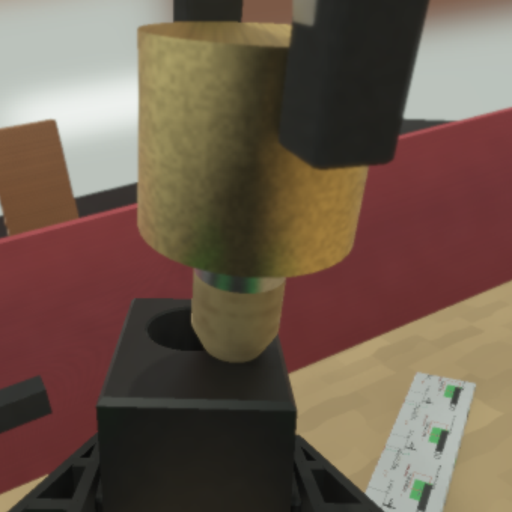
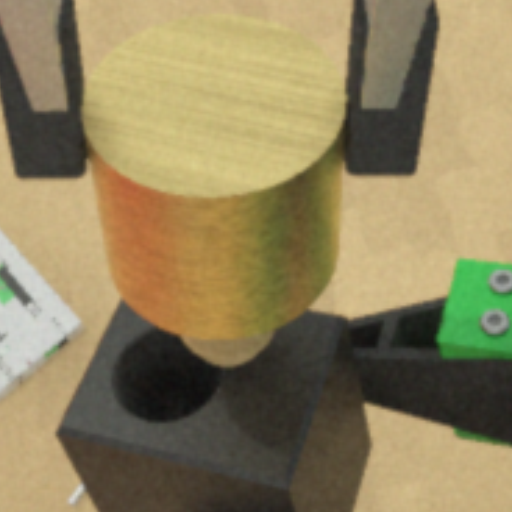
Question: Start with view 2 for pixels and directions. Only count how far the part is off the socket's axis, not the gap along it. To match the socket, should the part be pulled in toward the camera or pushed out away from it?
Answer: Pulled in
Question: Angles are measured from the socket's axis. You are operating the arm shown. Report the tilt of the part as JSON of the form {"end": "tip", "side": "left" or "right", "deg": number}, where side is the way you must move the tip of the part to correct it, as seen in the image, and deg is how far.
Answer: {"end": "tip", "side": "right", "deg": 8}
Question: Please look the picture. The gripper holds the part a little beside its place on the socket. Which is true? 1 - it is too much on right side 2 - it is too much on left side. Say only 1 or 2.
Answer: 1
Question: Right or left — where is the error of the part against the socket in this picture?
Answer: Right
